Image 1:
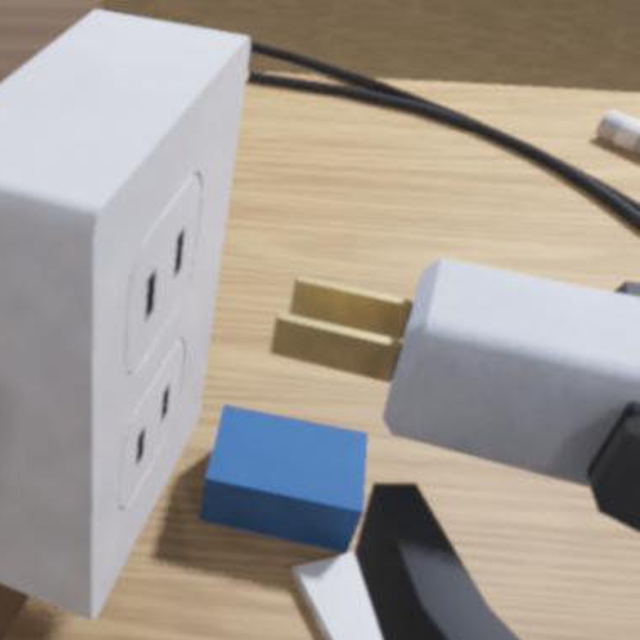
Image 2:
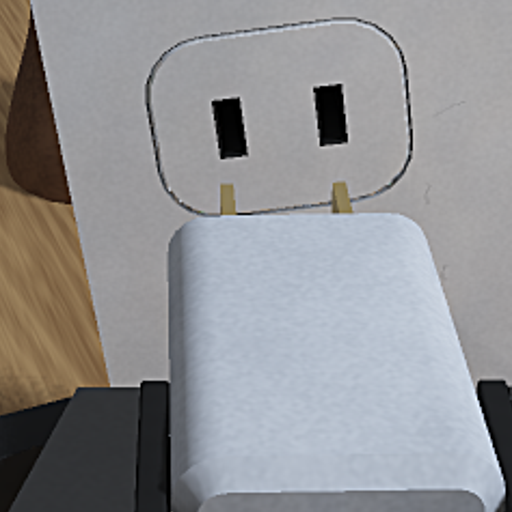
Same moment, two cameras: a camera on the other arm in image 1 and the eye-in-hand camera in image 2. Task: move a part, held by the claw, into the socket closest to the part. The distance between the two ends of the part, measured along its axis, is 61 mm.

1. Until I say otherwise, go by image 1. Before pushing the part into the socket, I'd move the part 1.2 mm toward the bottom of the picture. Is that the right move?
Not yet. That move goes the wrong way. Tilt the part's rear end 2 degrees toward the bottom of the picture, pivoting on its leading end. Twist it 8 degrees anticlockwise, as seen from its rear end. Shift the part 1.2 mm toward the top of the picture. Then guide it straight in.
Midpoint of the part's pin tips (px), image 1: [282, 313]
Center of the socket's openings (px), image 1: [165, 273]
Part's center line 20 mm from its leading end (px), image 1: [416, 344]
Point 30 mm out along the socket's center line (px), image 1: [351, 324]
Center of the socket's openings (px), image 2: [280, 122]
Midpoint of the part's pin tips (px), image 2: [282, 206]
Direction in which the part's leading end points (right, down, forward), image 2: [-0.01, -0.44, 0.90]
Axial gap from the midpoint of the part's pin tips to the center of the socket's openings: 19.8 mm
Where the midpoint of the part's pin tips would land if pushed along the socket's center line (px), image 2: [272, 127]
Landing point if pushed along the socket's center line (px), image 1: [162, 280]
